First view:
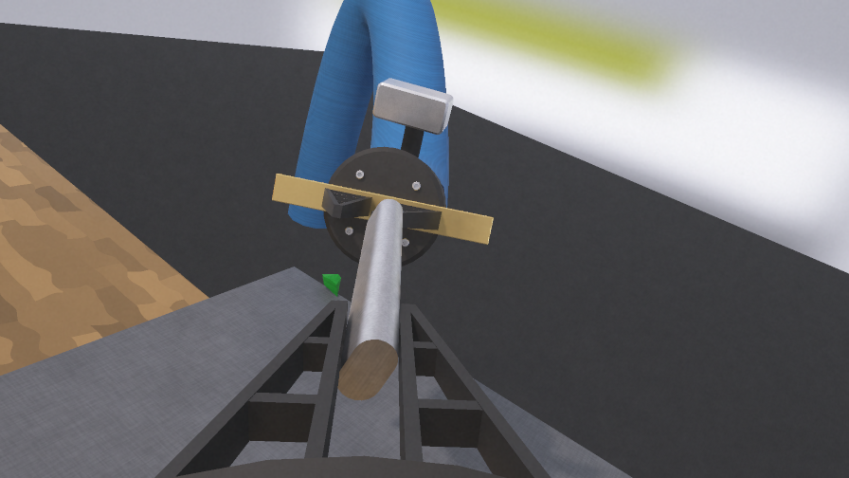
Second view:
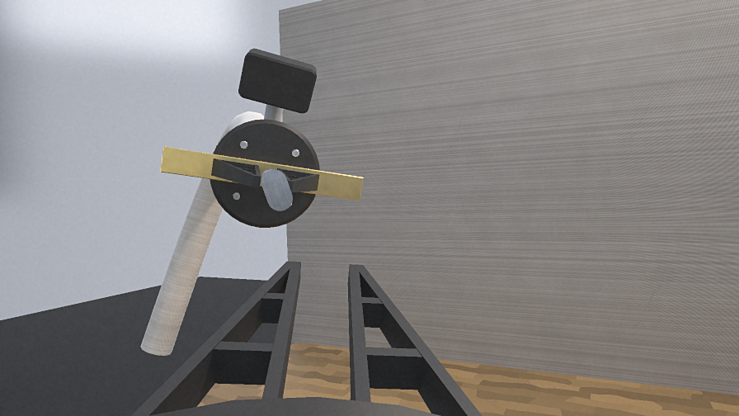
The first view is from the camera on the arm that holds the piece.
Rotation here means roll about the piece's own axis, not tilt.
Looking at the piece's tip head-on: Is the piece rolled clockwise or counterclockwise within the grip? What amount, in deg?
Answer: Counterclockwise, 27 deg
